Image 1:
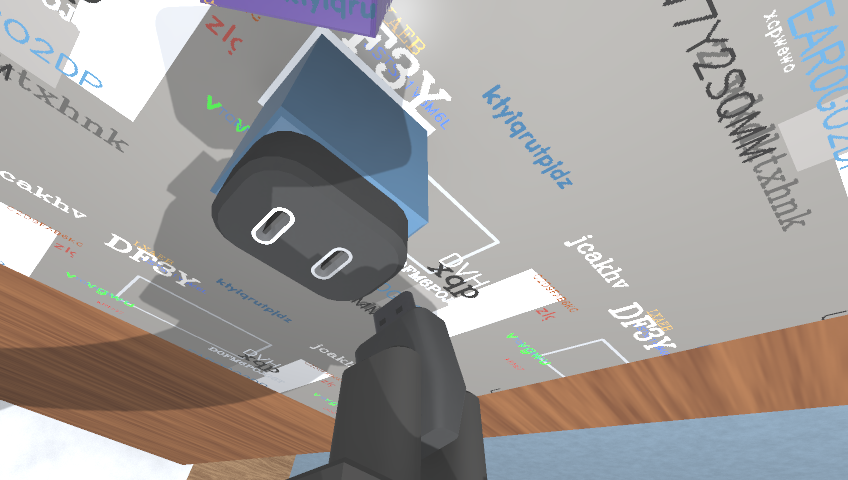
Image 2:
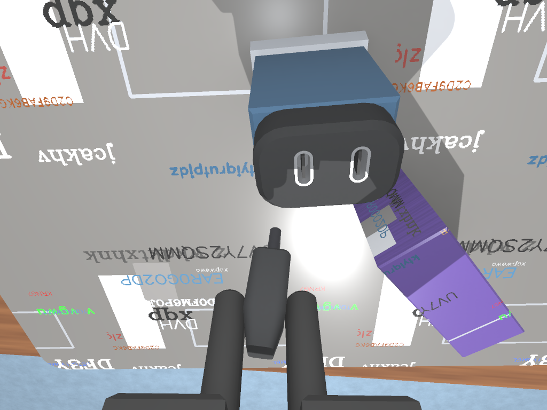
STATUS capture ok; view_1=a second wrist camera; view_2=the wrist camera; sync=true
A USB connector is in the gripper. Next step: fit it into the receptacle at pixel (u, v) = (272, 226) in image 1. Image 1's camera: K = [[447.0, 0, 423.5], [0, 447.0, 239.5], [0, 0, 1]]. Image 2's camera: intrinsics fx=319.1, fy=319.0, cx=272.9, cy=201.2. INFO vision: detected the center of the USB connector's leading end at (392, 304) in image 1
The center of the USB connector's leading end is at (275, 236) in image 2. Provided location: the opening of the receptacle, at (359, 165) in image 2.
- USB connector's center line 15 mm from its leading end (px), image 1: (408, 379)
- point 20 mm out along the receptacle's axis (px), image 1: (237, 312)
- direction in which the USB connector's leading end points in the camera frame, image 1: [-0.21, -0.62, 0.75]
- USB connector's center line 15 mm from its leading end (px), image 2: (267, 298)
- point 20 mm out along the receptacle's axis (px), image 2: (381, 225)
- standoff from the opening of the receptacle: 11.8 mm
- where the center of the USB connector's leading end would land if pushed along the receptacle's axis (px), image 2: (275, 203)
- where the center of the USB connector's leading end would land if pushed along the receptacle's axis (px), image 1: (395, 257)

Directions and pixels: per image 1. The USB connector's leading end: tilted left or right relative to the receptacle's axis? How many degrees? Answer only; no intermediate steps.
11° left

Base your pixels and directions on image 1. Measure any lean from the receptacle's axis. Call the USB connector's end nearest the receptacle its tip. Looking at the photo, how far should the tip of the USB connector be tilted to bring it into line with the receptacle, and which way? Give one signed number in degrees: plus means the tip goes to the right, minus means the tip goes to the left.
11°

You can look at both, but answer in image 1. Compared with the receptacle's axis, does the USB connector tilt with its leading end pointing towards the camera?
no

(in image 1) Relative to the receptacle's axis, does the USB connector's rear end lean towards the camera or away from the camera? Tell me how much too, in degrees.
5° towards

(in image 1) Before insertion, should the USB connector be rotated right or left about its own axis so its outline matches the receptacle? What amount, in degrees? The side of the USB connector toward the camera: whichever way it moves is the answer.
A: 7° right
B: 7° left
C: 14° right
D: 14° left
B

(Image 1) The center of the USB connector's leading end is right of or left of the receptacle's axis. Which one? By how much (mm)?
23.2 mm right

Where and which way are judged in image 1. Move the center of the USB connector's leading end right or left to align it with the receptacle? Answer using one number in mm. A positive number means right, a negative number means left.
-23.2

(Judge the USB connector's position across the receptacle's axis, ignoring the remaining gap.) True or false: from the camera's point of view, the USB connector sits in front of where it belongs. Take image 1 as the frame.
False

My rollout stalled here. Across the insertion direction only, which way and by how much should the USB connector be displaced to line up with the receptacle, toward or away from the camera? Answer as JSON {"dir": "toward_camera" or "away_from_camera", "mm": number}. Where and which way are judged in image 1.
{"dir": "toward_camera", "mm": 1.1}

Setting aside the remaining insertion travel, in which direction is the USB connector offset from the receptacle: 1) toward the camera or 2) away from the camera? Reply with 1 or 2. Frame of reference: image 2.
2

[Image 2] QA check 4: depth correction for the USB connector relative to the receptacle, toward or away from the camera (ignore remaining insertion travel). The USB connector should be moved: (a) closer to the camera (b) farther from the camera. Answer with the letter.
a
